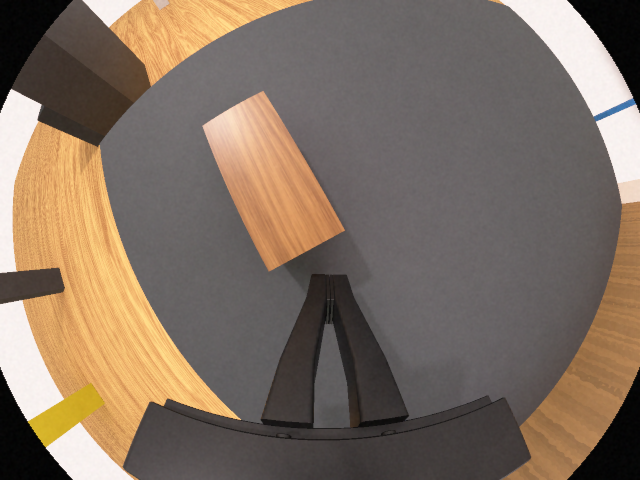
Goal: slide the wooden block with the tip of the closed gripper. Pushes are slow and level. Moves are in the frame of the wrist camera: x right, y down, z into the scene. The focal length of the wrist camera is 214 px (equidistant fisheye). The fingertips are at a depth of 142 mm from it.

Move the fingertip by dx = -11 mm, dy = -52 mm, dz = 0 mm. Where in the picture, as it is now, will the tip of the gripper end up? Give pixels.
(311, 209)

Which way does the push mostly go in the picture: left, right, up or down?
up

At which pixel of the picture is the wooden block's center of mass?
(270, 179)

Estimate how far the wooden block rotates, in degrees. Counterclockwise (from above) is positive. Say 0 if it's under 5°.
10

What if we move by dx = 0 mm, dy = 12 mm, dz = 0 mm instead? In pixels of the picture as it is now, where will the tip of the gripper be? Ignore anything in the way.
(328, 304)

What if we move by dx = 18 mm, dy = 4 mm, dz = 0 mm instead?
(354, 291)

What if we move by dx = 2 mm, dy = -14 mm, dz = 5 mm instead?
(331, 265)
